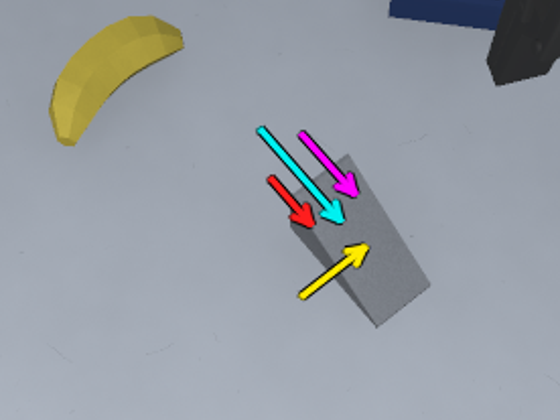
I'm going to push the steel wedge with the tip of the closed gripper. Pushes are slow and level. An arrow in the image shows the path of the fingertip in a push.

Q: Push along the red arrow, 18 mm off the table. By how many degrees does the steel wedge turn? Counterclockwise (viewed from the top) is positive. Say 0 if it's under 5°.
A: 14
